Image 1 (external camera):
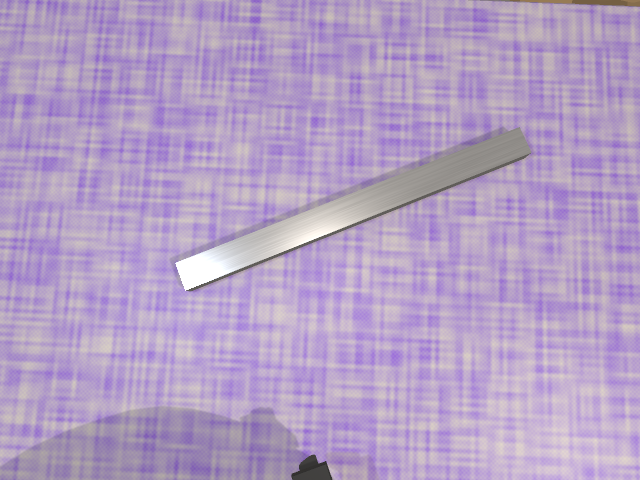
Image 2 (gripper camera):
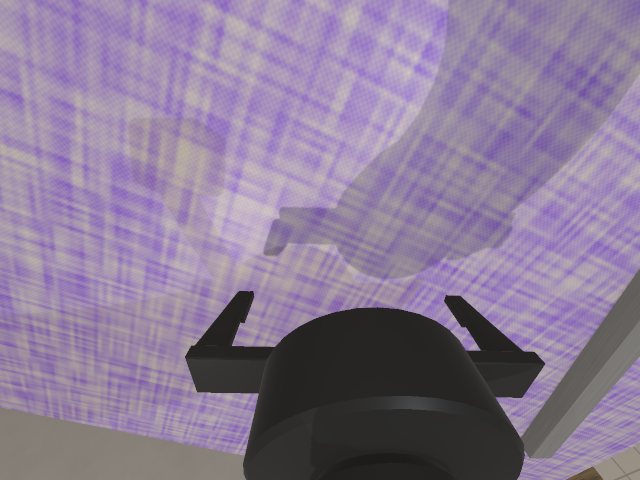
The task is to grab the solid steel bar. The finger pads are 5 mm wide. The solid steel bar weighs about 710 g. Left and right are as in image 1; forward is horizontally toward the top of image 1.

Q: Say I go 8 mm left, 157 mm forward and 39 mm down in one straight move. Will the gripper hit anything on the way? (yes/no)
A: yes
